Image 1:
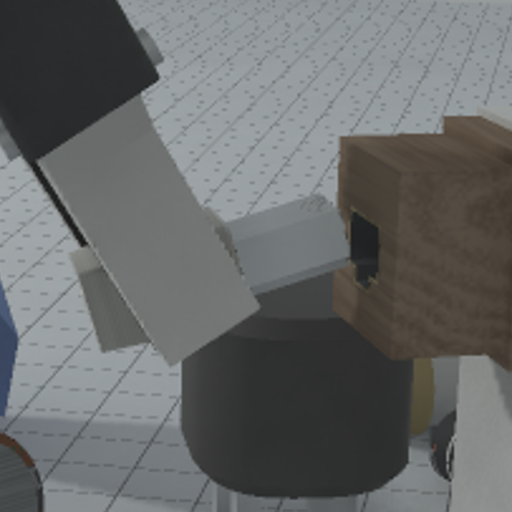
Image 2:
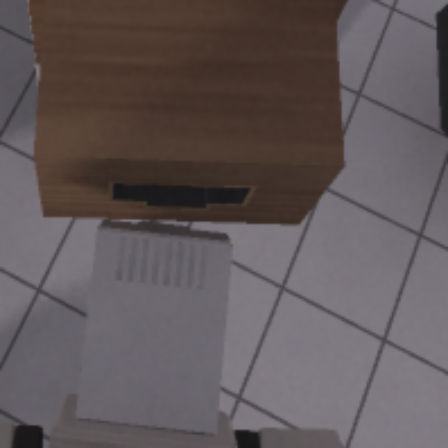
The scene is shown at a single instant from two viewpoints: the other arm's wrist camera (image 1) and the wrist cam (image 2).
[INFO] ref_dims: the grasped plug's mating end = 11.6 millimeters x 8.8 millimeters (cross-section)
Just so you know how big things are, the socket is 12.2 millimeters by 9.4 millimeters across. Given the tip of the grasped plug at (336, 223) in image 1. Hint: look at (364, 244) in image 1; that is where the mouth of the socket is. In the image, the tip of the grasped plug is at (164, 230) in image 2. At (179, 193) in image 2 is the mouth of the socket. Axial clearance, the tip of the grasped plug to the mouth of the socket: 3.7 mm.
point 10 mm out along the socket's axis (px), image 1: (293, 247)
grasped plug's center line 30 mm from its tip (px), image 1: (125, 289)
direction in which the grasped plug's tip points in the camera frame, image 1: [0.95, -0.30, 0.05]
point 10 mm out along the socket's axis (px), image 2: (178, 313)
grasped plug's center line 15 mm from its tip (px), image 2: (146, 418)
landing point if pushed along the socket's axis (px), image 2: (165, 186)
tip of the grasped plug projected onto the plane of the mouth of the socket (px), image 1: (362, 222)
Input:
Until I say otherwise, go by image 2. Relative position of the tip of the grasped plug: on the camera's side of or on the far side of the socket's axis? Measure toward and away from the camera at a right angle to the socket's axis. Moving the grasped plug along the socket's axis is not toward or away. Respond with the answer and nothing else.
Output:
camera's side
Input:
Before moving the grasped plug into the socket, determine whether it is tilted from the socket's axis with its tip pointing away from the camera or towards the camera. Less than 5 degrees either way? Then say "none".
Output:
towards
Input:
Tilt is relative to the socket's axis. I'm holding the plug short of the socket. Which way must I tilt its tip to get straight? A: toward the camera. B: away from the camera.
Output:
B
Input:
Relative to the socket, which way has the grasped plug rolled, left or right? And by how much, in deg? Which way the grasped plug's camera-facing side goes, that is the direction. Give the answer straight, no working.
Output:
left, 2 degrees
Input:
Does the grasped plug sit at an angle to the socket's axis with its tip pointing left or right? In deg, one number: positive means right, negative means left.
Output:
5
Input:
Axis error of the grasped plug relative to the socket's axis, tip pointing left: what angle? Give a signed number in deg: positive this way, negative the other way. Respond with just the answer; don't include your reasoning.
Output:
-5
